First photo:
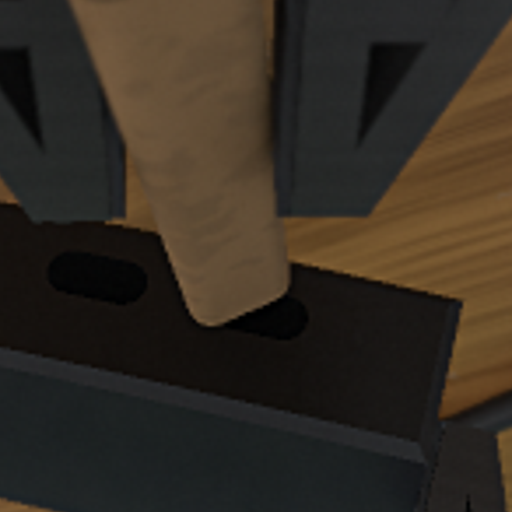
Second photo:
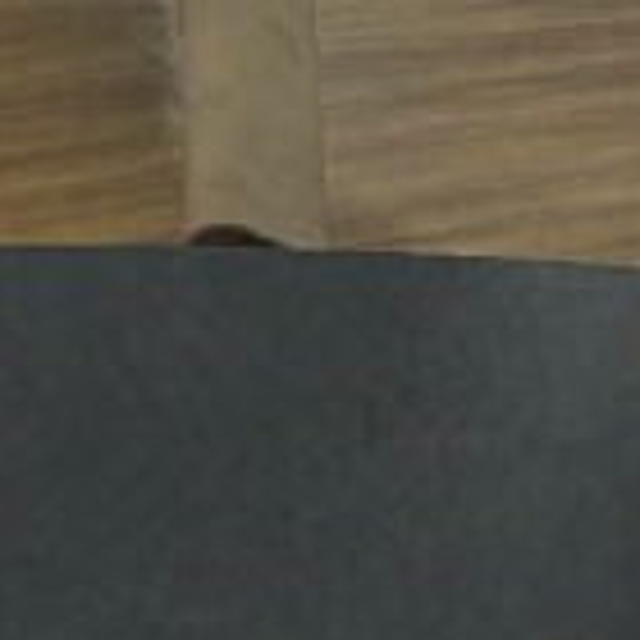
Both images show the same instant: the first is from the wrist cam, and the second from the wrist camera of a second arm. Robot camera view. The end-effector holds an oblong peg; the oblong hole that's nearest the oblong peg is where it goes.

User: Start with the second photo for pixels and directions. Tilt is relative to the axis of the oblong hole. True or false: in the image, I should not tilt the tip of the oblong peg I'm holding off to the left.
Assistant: True

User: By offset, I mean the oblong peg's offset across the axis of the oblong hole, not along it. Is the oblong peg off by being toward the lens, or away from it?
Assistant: Toward the lens, 1 mm.

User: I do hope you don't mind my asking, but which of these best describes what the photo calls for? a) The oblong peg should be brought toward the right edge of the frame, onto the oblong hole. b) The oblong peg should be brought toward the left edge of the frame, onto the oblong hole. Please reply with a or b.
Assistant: a

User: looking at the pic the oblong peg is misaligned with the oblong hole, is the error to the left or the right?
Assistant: to the left

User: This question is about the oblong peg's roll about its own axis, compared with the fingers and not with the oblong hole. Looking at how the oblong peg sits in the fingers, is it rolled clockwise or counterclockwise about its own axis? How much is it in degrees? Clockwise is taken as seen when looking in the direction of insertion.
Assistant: Counterclockwise, 22.8°

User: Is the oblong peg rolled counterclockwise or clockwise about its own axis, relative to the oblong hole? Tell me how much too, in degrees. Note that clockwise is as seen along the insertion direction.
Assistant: Counterclockwise, 37.7°

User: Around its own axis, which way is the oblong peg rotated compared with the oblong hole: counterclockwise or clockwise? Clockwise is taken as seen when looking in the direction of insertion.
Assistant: Counterclockwise

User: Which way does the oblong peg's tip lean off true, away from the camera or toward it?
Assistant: Away

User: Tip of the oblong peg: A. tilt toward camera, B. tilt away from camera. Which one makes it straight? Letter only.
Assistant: A
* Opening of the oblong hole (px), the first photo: (256, 311)
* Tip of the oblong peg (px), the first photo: (238, 290)
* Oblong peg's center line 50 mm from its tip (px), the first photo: (175, 22)
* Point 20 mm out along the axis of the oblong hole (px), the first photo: (255, 181)
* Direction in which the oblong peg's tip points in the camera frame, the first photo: [0.09, 0.06, 0.99]
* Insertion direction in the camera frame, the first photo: [0.05, 0.29, 0.96]
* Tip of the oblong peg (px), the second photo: (258, 263)
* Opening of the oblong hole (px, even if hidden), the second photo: (284, 366)
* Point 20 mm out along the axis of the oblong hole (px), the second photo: (260, 98)
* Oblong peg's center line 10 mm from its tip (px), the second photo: (252, 101)
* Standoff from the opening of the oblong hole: 6 mm
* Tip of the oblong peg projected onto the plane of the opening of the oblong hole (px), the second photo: (264, 346)
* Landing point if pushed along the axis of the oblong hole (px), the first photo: (239, 323)

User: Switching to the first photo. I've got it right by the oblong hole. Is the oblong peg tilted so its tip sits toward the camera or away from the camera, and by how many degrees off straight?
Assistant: Tip away from the camera, 12.9°

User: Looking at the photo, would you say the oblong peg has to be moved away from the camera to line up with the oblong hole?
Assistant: Yes

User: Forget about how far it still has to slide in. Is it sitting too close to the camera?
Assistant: Yes
